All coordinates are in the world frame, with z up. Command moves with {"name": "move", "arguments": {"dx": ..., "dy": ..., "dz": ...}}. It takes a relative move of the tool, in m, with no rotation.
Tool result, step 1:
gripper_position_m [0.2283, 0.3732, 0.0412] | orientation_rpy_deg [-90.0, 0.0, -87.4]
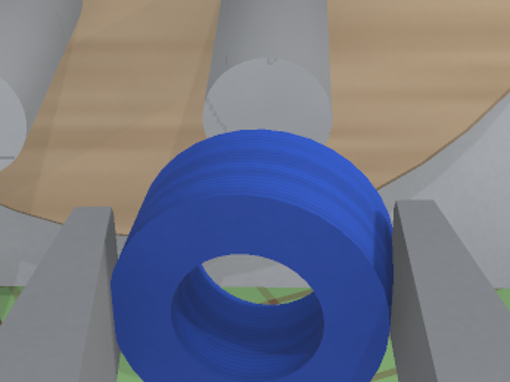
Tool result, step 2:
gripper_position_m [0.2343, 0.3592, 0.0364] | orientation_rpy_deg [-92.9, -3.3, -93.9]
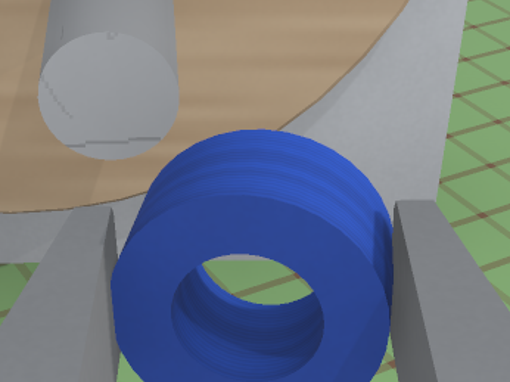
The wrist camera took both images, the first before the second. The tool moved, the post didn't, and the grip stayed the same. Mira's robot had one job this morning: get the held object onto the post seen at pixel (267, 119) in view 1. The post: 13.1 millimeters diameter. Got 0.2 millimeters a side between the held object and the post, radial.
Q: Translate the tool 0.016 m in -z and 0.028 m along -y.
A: {"name": "move", "arguments": {"dx": 0.0000, "dy": -0.0280, "dz": -0.0160}}
